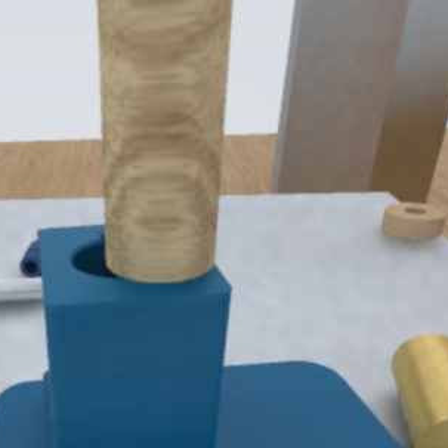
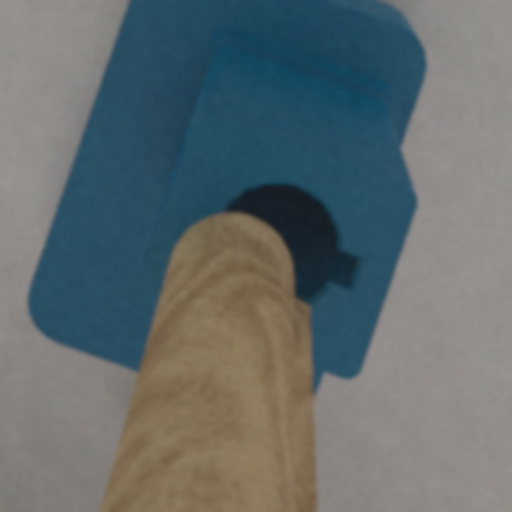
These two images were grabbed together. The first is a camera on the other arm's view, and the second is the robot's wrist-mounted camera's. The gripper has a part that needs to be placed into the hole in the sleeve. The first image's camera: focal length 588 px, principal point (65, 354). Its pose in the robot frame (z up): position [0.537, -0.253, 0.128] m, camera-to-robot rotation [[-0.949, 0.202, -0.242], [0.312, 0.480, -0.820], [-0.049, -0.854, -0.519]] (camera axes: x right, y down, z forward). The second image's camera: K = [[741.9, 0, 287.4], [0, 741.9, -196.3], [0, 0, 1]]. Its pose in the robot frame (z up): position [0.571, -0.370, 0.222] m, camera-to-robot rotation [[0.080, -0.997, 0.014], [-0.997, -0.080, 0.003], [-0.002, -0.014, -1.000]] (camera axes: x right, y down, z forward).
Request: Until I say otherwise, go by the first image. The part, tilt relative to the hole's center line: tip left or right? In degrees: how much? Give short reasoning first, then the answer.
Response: Tip at (159, 261)
30 mm back along its center line: (162, 122)
If it were straight, that would be at (164, 121)
The difference has a component of 2.9 px left
At about 5.07 px/mm, that's 2.9 / 5.07 = 0.6 mm
Its rear end leans asin(0.6 / 30) = 1° that way, so its tip points right
=> right, 1 deg
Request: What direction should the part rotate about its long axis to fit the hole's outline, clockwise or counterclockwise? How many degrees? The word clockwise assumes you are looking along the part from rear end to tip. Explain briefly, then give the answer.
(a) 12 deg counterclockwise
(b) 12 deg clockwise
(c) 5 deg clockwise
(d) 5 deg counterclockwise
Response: Across its tip, its midline runs from (109, 262) to (211, 261)
Matched to the hole, that would run from (109, 266) to (209, 257)
So it's rolled about 12° clockwise
=> a
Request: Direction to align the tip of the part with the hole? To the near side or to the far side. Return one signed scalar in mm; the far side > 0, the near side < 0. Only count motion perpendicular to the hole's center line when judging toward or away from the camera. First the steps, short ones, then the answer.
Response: The first image: tip at (159, 261), hole at (123, 256)
The second image: tip at (230, 275), hole at (276, 248)
Let g be the gap along the axis, d the offset away from the first image's camera, and s the offset to the right in the first image
s ≈ 8.4 mm
In the first image it looks -1.4 mm out along the axis: 0.93 g + 0.37 d - 0.01 s = -1.4
In the second image it looks -8.6 mm across the axis (right is positive): 0.89 d - 0.46 s = -8.6
Solving: g = 0.7 mm, d = -5.3 mm
=> +5.3
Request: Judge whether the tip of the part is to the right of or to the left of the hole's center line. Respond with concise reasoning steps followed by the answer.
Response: Tip at (159, 261), hole at (123, 256)
Gap along the axis ≈ 0.7 mm
Pushed straight in, it lands at (159, 264)
Its miss has a component of 36.7 px right
Scale that way ≈ 4.35 px/mm
Offset = 36.7 / 4.35 = 8.4 mm
=> right
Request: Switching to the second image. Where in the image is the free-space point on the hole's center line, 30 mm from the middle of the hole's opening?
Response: (272, 361)
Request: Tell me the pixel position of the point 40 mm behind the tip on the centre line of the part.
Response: (207, 444)
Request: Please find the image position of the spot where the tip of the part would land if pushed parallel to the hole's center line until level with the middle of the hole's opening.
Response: (231, 272)
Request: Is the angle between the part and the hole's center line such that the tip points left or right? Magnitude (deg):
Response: 0 deg
